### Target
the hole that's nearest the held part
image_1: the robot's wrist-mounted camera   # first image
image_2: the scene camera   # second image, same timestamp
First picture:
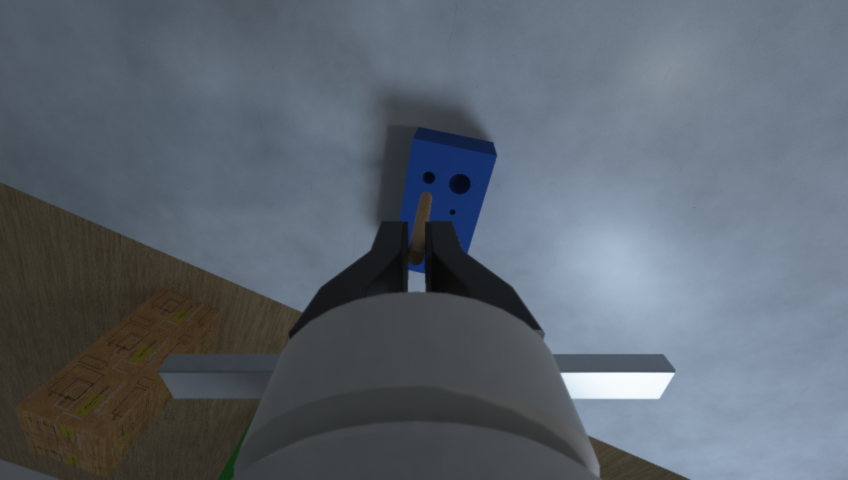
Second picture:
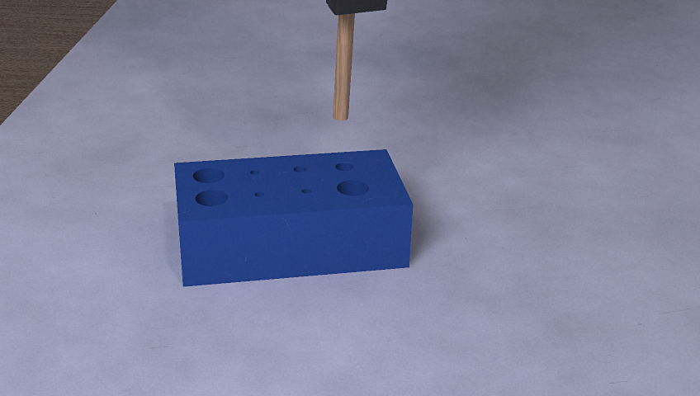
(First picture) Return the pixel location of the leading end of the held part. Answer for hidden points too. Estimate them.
(426, 197)

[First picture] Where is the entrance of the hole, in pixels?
(428, 177)

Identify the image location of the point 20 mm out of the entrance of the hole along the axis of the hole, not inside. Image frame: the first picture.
(425, 189)

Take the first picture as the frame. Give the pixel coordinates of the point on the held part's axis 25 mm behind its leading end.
(422, 215)

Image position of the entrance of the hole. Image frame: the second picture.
(344, 166)

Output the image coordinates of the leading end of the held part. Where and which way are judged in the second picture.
(340, 117)

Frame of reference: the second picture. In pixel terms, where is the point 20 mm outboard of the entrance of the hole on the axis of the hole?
(345, 127)

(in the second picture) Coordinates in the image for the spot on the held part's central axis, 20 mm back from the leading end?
(342, 76)

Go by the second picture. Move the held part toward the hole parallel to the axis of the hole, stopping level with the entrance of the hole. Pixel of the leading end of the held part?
(339, 168)

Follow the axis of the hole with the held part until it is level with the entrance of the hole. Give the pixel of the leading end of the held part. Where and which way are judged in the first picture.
(430, 181)

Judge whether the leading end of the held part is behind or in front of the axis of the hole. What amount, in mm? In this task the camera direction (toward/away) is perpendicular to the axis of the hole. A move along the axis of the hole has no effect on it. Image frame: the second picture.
2 mm in front

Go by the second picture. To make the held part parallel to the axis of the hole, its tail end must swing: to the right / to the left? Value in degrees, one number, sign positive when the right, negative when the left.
-2

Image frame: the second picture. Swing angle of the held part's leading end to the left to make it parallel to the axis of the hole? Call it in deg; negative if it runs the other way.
-2

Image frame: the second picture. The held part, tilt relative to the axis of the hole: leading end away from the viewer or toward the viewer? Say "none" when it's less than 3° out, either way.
none

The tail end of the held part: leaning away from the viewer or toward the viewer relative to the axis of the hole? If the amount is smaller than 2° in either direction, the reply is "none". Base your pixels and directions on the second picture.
none
